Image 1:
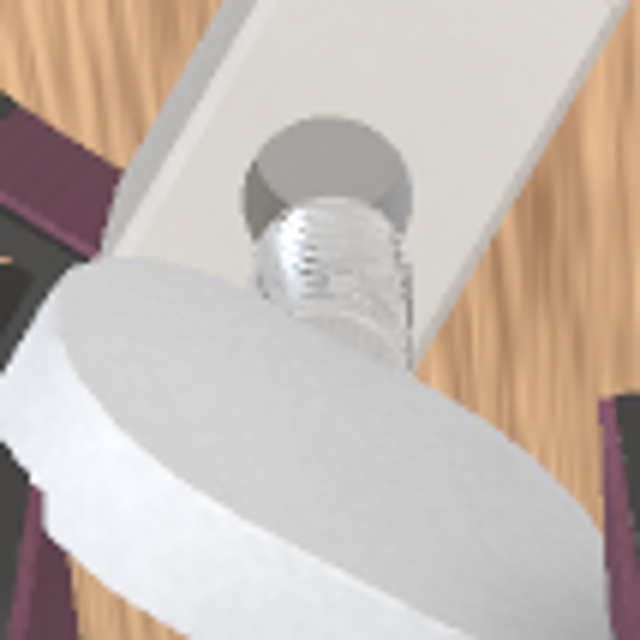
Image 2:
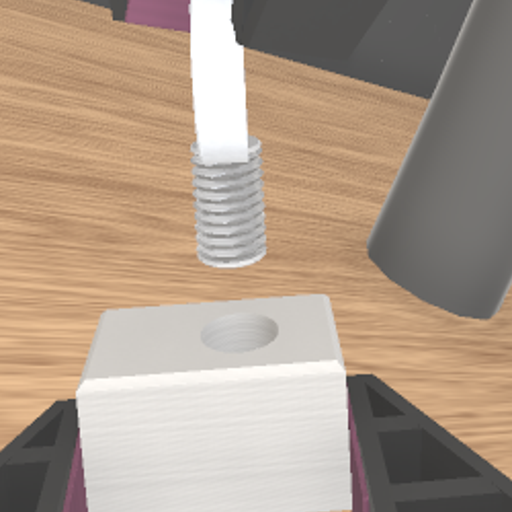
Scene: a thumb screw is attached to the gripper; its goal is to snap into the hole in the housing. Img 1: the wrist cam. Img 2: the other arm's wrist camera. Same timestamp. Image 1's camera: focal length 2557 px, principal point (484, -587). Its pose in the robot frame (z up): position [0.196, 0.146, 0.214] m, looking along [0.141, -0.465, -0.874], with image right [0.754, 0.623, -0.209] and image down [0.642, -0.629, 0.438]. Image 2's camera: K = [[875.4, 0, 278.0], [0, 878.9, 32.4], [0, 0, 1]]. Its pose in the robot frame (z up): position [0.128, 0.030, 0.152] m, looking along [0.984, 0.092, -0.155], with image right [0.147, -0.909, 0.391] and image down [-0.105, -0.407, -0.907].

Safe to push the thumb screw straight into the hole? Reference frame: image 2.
Yes. It's lined up and straight, so push it straight in.

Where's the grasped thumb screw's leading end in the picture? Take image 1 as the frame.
(331, 269)

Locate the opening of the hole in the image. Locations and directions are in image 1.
(327, 199)

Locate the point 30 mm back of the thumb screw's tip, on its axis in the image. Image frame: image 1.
(315, 525)

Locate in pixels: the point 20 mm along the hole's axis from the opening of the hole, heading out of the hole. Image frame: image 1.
(319, 332)

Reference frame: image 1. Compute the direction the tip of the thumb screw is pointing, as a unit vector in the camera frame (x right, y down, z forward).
[-0.03, -0.09, 1.00]

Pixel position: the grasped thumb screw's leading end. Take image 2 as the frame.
(232, 254)

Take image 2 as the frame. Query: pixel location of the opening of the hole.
(239, 332)

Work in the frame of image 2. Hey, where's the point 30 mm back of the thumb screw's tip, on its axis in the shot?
(220, 42)

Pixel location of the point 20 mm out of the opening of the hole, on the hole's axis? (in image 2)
(230, 196)

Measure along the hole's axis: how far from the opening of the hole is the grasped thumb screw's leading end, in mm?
11.4 mm

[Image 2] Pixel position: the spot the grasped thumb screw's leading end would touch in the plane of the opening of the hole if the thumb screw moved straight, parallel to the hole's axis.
(237, 330)

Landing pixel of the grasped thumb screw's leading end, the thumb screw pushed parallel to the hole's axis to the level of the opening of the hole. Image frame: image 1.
(335, 198)
